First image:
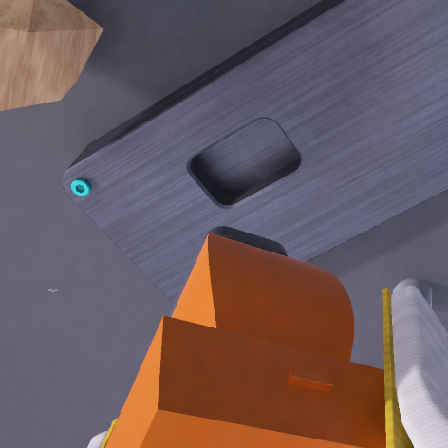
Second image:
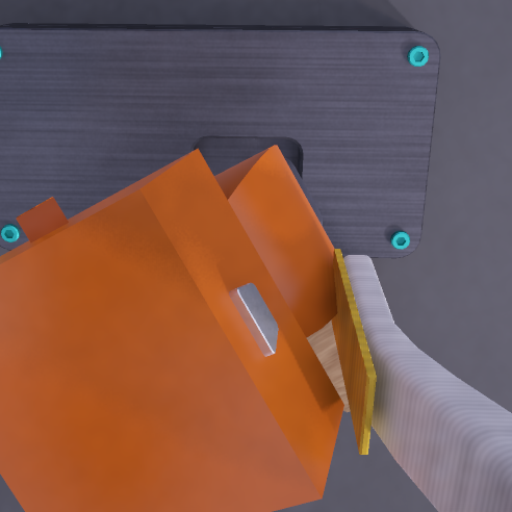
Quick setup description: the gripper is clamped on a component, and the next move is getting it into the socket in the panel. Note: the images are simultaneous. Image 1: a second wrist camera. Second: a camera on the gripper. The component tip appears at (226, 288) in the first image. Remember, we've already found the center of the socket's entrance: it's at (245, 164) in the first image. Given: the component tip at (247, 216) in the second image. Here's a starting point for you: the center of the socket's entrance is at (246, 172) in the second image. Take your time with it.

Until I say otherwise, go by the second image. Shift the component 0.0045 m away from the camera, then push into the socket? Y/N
No. Swing the component's rear end 16° right, pivoting on its tip. Twist it 32° clockwise, as seen from its rear end. Then make that move, and push it straight in.

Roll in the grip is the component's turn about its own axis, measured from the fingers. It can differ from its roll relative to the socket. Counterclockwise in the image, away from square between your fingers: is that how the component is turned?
Yes
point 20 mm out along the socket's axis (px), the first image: (232, 207)
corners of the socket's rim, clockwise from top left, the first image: (183, 163), (268, 114), (306, 165), (223, 211)
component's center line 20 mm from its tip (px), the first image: (232, 350)
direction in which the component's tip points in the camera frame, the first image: [-0.27, -0.33, 0.91]
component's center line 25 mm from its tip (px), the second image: (202, 271)
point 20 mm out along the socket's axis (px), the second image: (246, 198)
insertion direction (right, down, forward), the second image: [0.03, -0.32, 0.95]
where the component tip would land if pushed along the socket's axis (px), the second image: (247, 154)
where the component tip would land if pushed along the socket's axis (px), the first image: (255, 178)

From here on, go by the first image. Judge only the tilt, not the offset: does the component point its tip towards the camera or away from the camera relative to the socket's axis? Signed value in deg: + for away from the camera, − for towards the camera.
12

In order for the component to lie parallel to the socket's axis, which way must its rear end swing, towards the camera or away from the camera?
away
